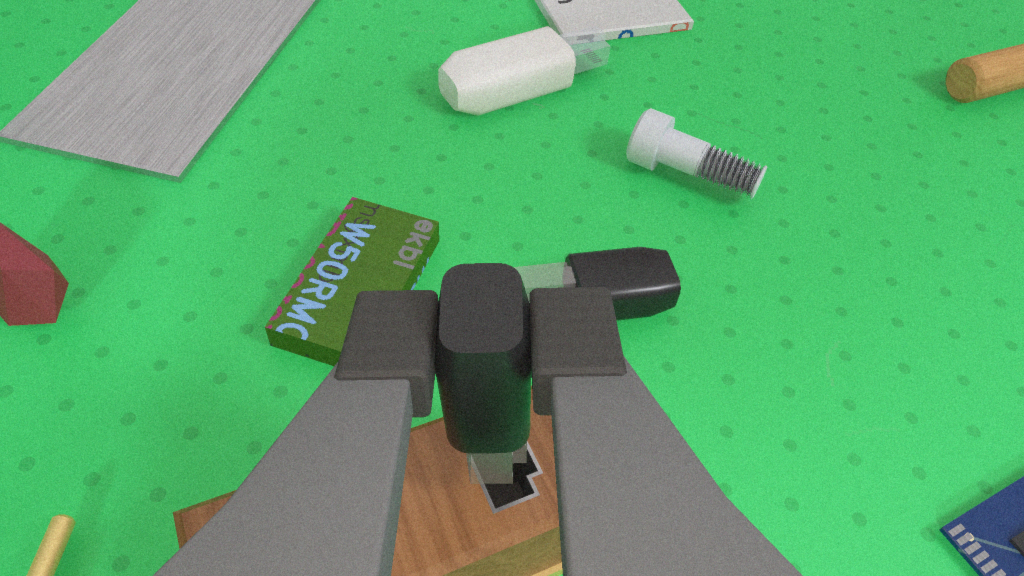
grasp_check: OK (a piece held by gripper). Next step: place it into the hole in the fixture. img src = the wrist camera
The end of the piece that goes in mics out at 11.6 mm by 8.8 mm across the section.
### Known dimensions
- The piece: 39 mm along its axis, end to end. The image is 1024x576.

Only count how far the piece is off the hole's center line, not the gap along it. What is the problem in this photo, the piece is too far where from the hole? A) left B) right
A
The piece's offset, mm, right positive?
-1.8 mm
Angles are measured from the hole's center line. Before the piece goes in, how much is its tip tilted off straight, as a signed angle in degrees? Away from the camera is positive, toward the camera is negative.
+2°
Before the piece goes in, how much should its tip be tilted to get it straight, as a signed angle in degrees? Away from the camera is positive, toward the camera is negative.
-2°
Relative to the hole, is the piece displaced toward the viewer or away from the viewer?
Toward the viewer
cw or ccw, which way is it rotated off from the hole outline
cw
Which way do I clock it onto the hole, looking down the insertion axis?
Counterclockwise
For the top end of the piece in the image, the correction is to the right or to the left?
right
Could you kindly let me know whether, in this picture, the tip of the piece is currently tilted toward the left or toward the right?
The tip is tilted toward the right.
